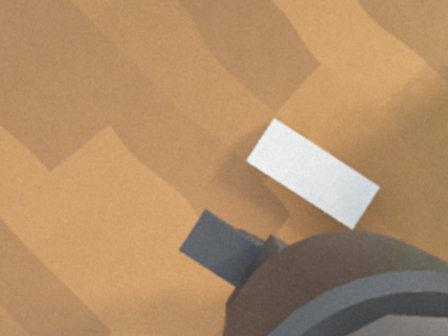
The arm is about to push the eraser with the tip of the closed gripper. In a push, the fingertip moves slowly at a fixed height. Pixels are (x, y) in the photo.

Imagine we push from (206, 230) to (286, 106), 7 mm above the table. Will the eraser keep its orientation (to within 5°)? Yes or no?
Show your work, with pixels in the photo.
In the photo, it goes mostly up.
The center of mass is at (311, 173).
The push's line passes left of the center of mass.
Pushing up, left of the center of mass, turns it clockwise.
Answer: No
